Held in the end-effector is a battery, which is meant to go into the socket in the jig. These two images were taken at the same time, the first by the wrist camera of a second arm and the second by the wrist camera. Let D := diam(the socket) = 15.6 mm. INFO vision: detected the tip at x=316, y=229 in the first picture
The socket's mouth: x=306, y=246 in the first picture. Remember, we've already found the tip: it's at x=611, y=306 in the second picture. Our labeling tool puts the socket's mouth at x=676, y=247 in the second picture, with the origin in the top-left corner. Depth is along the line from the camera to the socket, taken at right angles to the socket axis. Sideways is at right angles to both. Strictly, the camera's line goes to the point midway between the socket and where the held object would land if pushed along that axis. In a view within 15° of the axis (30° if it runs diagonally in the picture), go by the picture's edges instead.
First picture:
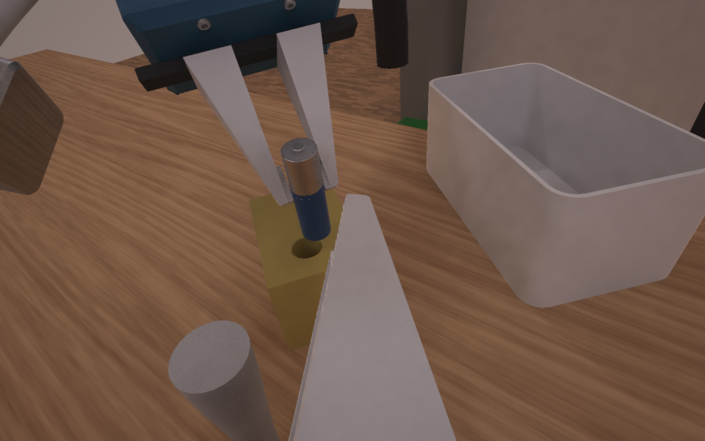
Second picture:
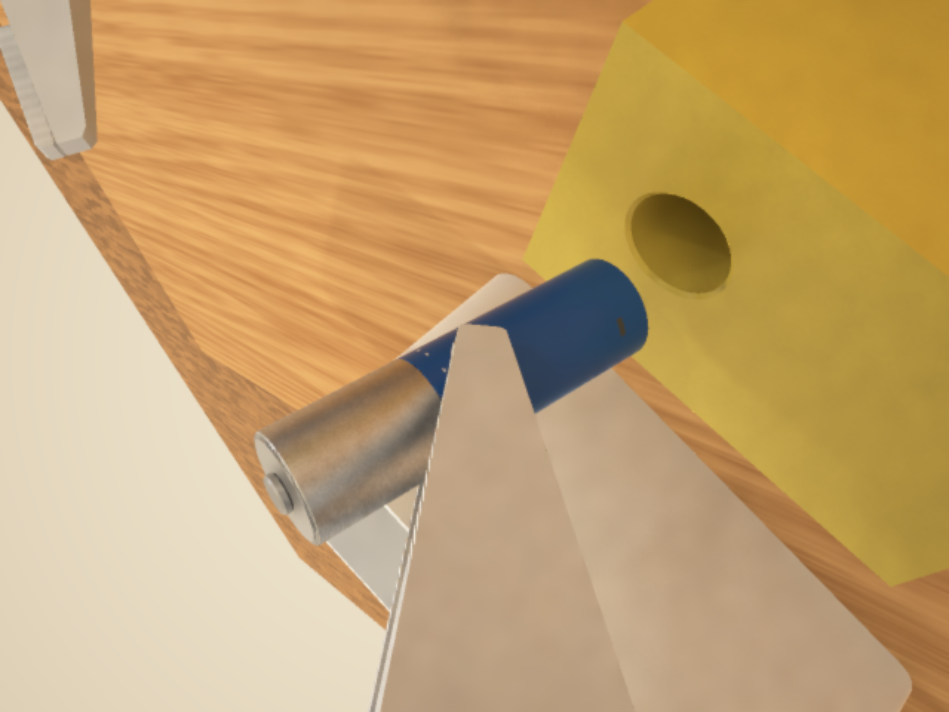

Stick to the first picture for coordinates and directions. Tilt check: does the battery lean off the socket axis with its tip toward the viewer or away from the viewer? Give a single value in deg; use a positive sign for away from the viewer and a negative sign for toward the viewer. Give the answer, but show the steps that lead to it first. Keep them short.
If it were straight, the battery would be seen about 51° from end-on
It's seen about 39° from end-on
Its rear end leans 51 - 39 = 12° toward the viewer, so its tip points away from the viewer
Answer: 12

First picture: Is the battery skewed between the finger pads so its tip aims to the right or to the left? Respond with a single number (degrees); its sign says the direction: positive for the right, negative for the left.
0

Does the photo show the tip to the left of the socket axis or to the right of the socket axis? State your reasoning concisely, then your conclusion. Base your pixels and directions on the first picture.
Tip at x=316, y=229, socket at x=306, y=246
Gap along the axis ≈ 9.7 mm
Pushed straight in, it lands at x=319, y=244
Its miss has a component of 12.9 px to the right
Scale that way ≈ 2.01 px/mm
Offset = 12.9 / 2.01 = 6.4 mm
Answer: Right
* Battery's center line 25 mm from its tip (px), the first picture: x=308, y=193
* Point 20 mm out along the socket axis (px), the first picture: x=299, y=215
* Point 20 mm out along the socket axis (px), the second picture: x=585, y=333
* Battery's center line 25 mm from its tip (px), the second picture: x=465, y=388
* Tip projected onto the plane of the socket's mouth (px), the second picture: x=652, y=267
